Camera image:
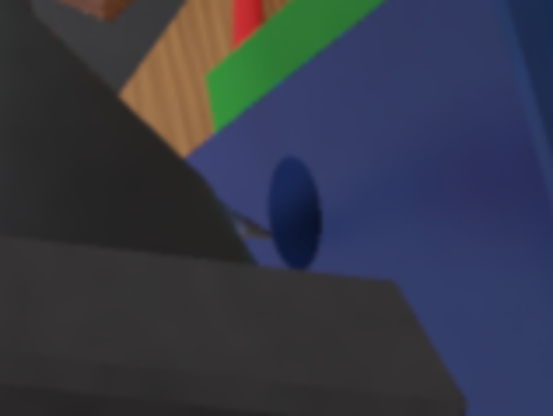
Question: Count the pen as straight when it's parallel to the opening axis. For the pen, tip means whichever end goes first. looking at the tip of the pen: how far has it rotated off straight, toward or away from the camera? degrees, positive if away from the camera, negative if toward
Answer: +9°
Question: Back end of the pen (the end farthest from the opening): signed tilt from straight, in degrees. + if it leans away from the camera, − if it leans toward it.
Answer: -9°
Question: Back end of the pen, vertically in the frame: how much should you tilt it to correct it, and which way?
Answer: 17°, down
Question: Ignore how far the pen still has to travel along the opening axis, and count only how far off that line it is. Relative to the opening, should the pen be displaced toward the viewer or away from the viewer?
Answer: Toward the viewer
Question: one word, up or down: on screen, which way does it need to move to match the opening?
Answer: up
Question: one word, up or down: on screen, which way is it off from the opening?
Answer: down
